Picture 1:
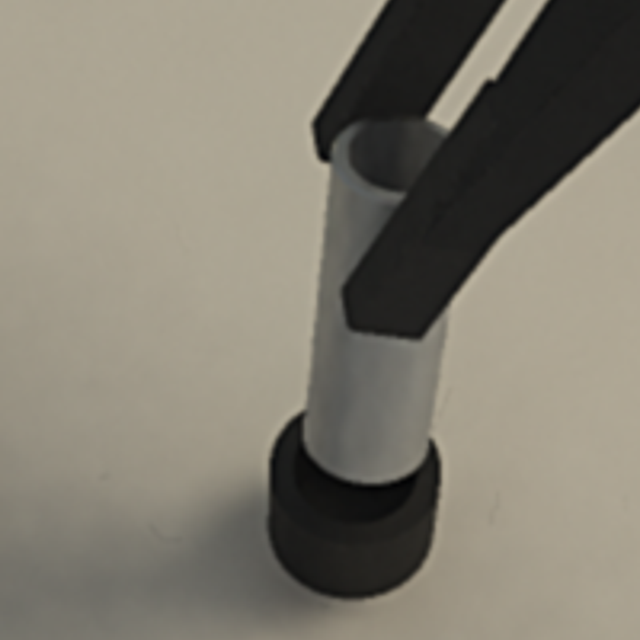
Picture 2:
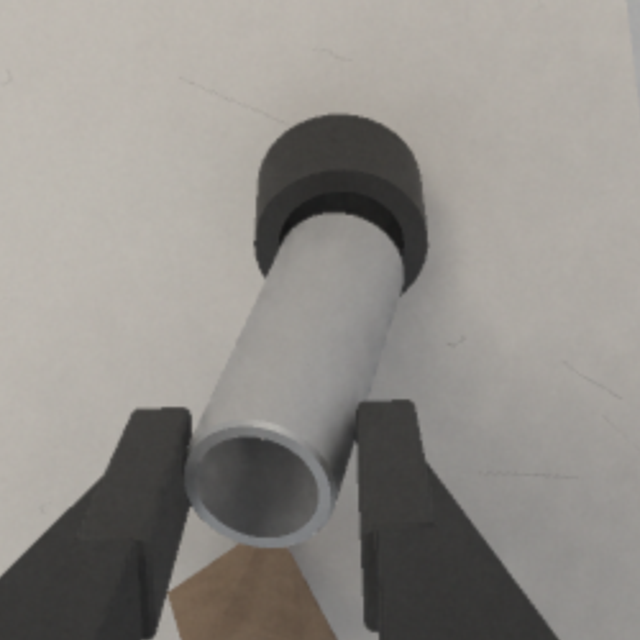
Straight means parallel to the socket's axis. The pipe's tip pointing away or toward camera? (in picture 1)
toward
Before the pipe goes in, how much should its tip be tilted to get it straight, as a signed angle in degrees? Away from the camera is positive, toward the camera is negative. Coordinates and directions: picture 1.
+12°
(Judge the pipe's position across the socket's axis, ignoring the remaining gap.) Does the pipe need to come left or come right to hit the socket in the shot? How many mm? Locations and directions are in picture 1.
Left, 1 mm
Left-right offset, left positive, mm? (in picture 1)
-1 mm
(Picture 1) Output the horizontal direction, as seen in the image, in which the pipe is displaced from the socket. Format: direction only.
right
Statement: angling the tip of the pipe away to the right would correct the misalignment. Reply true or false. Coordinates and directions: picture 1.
true
